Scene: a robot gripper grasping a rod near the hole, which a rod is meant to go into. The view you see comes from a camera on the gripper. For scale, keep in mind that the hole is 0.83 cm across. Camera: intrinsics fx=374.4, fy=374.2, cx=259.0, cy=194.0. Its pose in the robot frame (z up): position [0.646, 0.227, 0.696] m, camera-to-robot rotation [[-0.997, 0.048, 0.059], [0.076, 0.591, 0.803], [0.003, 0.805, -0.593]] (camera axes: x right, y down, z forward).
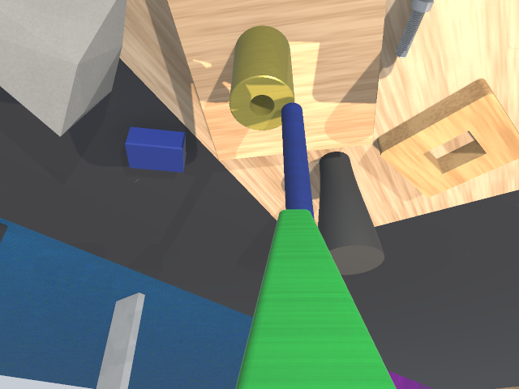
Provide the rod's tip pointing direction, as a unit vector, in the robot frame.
[-0.01, 0.08, -1.00]
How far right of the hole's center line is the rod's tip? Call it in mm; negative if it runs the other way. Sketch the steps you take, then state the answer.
Tip at [291, 111], hole at [262, 105]
Gap along the axis ≈ 3.6 mm
Pushed straight in, it lands at [291, 104]
Its miss has a component of 29.2 px right
Scale that way ≈ 2.99 px/mm
Offset = 29.2 / 2.99 = 9.8 mm
Final answer: 9.8
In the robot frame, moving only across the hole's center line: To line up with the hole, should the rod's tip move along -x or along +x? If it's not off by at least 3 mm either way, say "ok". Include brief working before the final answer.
Move right ≈ -9.8 mm, along [-1.00, 0.01, 0.01]
Move farther from the camera ≈ -0.4 mm, along [0.01, 1.00, 0.08]
x: -9.8 × -1.0 + -0.4 × 0.01 = 9.8 mm
Final answer: +x
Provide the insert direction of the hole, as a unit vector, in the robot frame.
[-0.01, 0.08, -1.00]
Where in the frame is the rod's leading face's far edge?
[291, 120]
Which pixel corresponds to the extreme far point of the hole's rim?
[262, 115]
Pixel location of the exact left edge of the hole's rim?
[249, 106]
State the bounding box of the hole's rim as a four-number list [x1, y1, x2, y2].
[249, 94, 274, 115]
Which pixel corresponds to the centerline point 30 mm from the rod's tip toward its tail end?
[296, 177]
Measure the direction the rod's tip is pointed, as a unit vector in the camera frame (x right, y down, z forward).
[0.01, -0.75, 0.66]
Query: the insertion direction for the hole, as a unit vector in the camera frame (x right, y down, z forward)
[0.01, -0.75, 0.66]
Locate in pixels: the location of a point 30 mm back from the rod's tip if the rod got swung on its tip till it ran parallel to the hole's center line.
[296, 177]
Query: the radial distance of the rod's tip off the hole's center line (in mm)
9.8 mm
